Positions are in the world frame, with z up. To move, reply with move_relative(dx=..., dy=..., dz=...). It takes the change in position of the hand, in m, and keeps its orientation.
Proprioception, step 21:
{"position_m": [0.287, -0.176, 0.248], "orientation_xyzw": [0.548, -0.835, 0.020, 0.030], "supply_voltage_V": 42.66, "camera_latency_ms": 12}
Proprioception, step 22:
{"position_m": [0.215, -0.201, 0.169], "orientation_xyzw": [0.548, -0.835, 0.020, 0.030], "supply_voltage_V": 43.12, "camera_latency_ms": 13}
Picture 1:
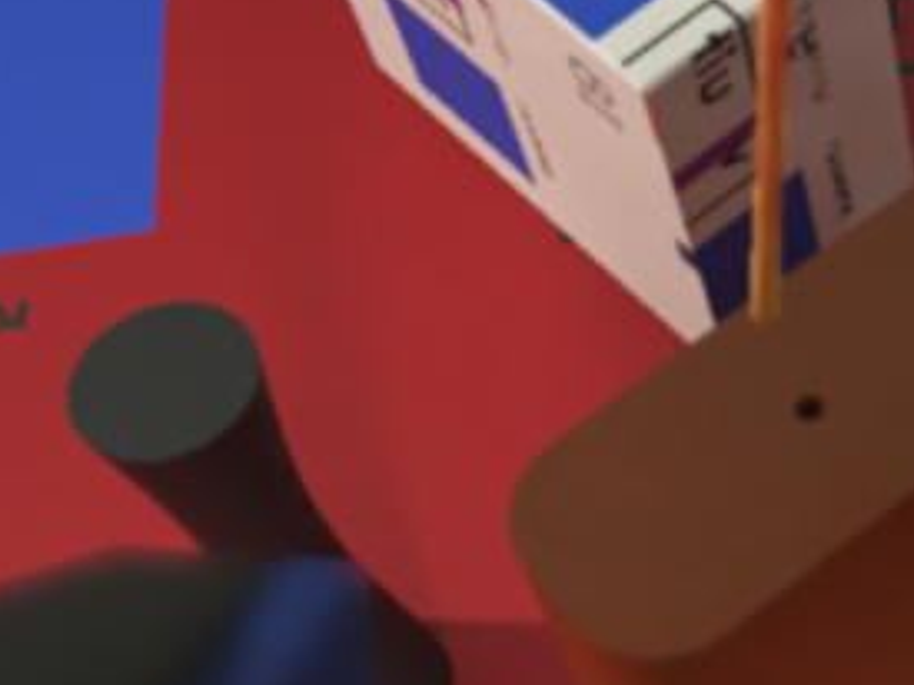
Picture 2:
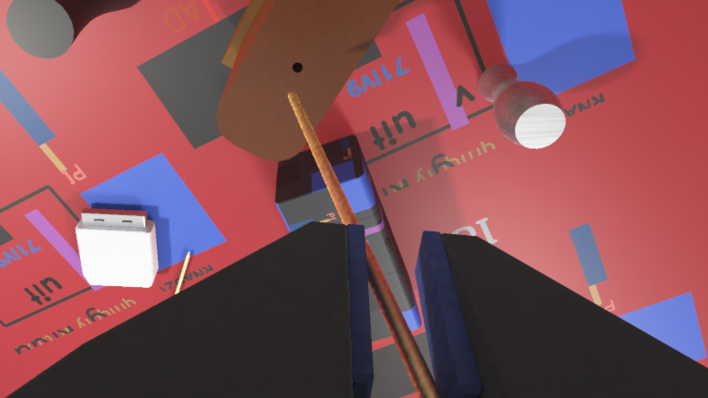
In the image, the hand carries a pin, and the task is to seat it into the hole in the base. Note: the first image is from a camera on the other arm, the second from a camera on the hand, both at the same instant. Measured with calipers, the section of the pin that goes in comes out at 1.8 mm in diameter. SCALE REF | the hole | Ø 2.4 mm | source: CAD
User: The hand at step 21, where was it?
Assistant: [0.287, -0.176, 0.248]
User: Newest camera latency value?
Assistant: 13 ms
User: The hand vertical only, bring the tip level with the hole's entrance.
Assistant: move_relative(dx=0.000, dy=0.000, dz=-0.012)
